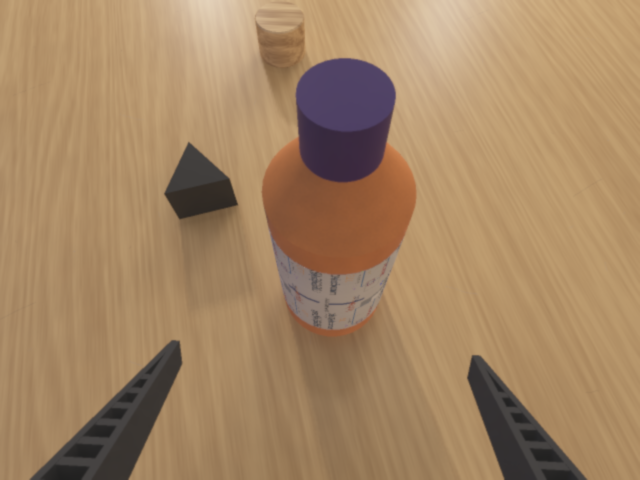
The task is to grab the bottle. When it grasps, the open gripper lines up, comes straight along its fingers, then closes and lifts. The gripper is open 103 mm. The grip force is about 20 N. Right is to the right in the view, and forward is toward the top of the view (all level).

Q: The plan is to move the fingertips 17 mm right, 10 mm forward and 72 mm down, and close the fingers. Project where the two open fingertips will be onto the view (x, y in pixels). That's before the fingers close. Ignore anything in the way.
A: (256, 362) and (454, 371)

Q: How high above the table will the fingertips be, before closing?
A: 16 mm

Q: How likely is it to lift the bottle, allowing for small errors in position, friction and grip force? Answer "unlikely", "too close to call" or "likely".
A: unlikely

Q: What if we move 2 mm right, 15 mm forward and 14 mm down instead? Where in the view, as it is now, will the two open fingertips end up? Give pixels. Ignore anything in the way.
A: (203, 321) and (457, 333)

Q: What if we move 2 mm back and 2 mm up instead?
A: (179, 355) and (471, 370)

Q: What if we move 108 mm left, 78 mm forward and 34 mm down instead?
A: (13, 214) and (211, 222)

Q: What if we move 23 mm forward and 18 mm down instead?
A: (201, 306) and (447, 317)
